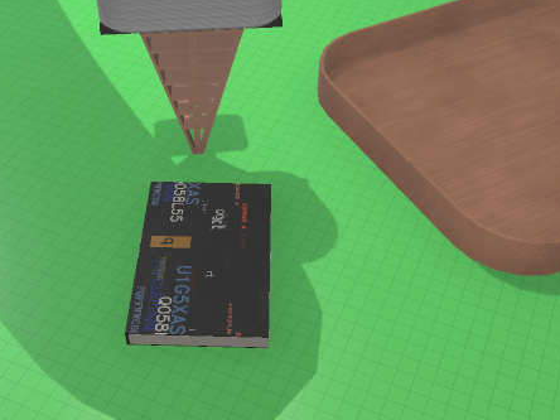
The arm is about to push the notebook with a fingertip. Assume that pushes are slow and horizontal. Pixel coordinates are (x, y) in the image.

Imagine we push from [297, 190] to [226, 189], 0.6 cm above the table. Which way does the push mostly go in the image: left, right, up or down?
left

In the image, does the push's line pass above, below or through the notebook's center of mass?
Above it

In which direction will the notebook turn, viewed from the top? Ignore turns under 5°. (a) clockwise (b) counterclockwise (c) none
b
